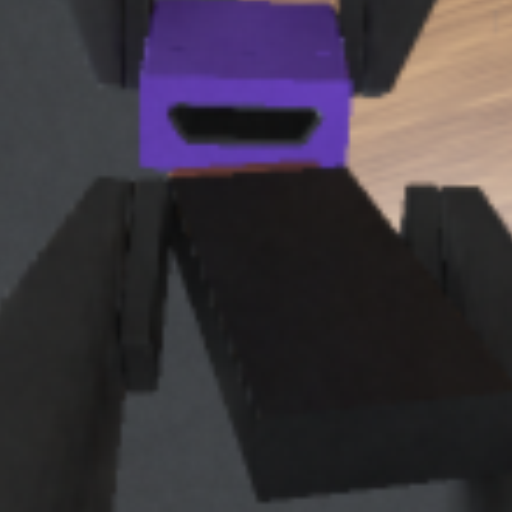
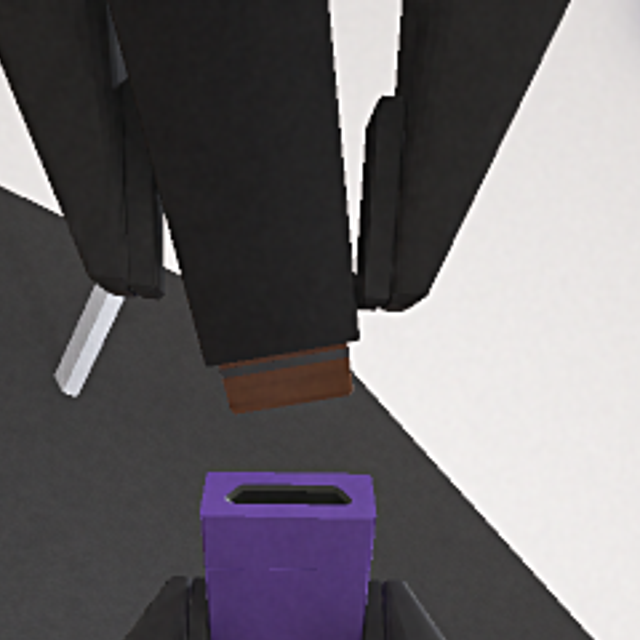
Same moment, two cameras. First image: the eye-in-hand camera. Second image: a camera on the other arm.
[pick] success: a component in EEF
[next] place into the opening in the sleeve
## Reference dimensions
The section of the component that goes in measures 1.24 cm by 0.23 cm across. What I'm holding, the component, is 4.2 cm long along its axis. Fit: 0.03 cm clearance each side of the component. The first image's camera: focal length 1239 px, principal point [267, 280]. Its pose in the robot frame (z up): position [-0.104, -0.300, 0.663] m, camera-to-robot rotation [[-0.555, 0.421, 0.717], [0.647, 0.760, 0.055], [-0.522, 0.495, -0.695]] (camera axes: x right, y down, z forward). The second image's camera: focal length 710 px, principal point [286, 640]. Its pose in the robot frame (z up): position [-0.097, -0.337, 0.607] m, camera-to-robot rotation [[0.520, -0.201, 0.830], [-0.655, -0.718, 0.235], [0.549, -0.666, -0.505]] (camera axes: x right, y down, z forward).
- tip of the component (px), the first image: [244, 176]
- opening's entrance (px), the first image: [244, 125]
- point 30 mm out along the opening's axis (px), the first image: [247, 289]
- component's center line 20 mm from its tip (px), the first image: [298, 276]
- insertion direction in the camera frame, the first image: [-0.02, -0.49, 0.87]
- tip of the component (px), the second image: [291, 399]
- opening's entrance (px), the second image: [288, 494]
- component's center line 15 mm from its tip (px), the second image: [263, 240]
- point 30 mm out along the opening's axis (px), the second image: [294, 182]
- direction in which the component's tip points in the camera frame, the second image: [0.17, 0.65, 0.74]
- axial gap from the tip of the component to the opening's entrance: 11 mm
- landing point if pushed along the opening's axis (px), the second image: [289, 494]
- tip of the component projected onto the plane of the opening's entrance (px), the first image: [243, 124]
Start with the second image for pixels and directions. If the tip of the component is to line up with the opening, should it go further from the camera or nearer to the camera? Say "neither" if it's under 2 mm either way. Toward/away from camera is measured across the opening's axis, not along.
neither
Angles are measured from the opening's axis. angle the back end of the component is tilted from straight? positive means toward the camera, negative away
+4.5°
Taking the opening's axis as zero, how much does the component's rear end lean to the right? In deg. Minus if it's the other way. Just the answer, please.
-10.3
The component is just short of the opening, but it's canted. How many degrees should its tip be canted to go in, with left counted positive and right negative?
+10.3°
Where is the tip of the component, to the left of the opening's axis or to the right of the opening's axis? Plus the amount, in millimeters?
0 mm
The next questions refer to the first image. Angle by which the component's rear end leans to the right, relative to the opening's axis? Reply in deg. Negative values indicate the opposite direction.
10.5
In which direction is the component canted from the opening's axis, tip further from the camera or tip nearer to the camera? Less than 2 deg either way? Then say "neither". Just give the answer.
further
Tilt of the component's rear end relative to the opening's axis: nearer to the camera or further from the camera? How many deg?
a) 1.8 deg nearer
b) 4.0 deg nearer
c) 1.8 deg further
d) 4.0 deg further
b
